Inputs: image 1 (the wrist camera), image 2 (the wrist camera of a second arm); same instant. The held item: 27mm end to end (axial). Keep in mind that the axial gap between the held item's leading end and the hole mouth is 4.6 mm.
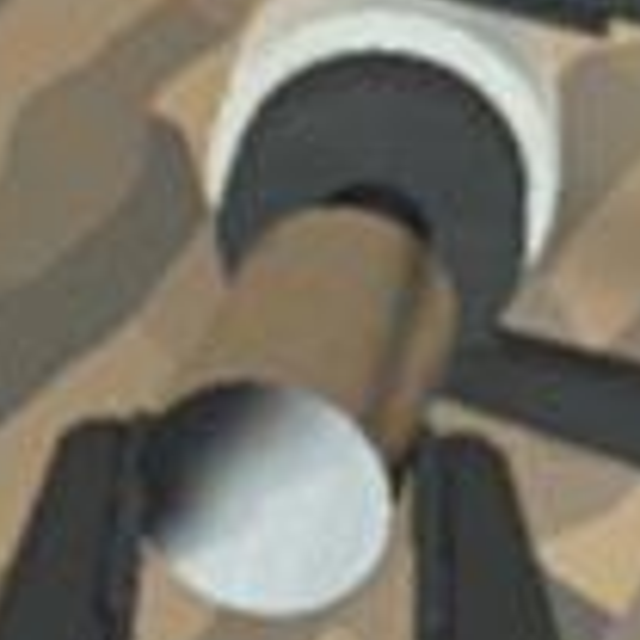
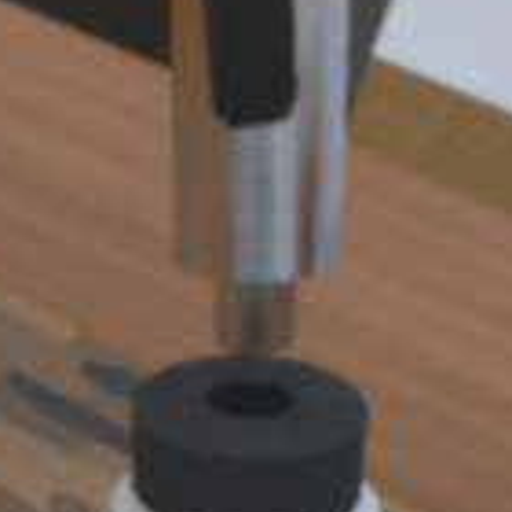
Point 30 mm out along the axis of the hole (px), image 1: [327, 491]
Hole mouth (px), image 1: [370, 237]
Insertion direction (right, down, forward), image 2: [-0.03, 0.90, 0.43]
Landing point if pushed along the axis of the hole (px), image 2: [252, 398]
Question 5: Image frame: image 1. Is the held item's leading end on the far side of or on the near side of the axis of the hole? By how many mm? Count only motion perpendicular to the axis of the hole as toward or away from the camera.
0 mm
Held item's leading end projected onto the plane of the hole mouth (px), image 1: [370, 234]
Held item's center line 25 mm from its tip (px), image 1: [268, 477]
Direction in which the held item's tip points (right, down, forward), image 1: [0.24, -0.37, 0.90]
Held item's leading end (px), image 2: [254, 342]
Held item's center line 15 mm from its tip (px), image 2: [257, 140]
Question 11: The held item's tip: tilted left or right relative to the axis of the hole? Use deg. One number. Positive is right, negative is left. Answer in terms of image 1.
6
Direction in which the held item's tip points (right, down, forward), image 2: [0.00, 0.94, 0.33]
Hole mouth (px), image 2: [249, 399]
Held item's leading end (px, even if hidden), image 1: [364, 267]
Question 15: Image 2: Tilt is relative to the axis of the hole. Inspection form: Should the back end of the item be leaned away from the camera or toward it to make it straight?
The back end should be leaned 6° toward the camera.
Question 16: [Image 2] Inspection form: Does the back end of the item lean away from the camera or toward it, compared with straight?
The back end leans 6° away from the camera.
